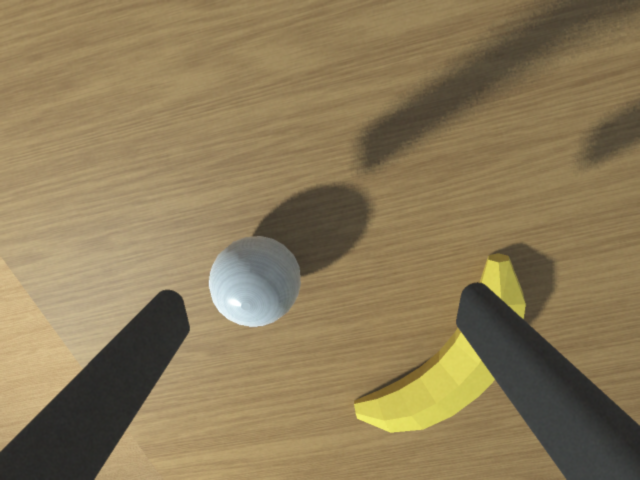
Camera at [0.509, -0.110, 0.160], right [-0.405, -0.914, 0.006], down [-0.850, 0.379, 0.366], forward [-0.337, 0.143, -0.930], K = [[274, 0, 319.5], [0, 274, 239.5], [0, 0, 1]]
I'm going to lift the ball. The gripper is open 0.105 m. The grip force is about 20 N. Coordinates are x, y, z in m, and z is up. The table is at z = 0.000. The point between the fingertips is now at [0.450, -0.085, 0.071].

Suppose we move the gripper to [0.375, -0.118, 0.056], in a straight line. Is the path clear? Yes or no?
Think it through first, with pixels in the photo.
Path of the gripper's tip: [322, 310] to [438, 380]
Height above the table: 0.071 m to 0.056 m
Nothing is in the way.
Answer: Yes

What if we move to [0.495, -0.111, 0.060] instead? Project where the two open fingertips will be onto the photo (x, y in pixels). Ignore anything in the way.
[189, 172] and [483, 165]

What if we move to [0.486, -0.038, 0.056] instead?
[60, 262] and [309, 256]

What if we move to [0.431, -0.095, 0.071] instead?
[235, 340] and [494, 334]

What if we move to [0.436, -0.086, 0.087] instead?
[191, 369] and [490, 362]

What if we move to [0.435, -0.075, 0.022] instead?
[223, 285] and [405, 281]

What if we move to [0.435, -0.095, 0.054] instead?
[240, 306] and [469, 301]
